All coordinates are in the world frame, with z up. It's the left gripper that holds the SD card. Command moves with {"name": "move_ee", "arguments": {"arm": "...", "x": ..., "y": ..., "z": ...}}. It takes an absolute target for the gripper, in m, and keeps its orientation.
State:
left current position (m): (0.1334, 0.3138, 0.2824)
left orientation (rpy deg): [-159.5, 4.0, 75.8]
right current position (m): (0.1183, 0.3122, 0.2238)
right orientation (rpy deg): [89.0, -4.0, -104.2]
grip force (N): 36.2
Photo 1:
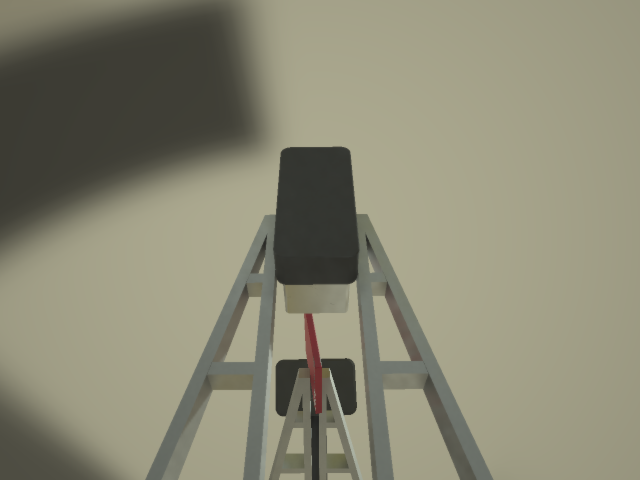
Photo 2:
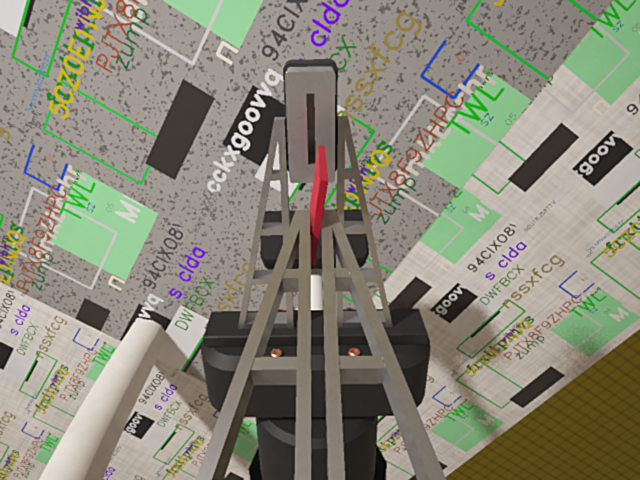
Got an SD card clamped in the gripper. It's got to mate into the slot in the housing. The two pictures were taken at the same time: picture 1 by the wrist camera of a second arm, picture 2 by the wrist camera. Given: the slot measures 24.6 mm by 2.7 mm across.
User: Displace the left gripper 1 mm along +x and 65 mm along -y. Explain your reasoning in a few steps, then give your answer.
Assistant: Now at (0.1334, 0.3138, 0.2824)
Move by (0.0010, -0.0650, 0.0000)
x: 0.1334 + 0.0010 = 0.1344
y: 0.3138 - 0.0650 = 0.2488
z: 0.2824 + 0.0000 = 0.2824
=> {"name": "move_ee", "arguments": {"arm": "left", "x": 0.1344, "y": 0.2488, "z": 0.2824}}
